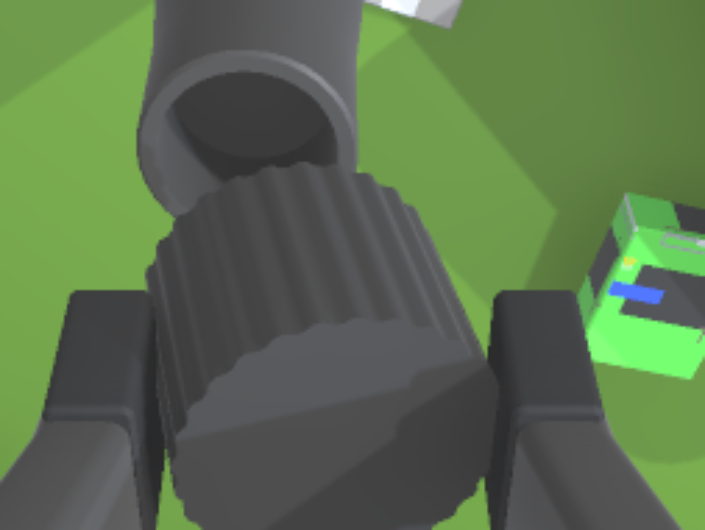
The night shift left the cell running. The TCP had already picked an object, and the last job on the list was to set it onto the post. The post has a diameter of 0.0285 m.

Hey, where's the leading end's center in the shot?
(291, 292)

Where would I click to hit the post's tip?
(247, 155)

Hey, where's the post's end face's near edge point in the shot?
(251, 56)

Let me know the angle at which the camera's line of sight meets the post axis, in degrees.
31.5

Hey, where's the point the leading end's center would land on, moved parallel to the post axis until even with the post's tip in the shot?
(295, 159)

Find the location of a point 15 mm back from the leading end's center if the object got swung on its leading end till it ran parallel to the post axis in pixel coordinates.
(288, 379)

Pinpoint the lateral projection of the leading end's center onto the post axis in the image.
(237, 287)
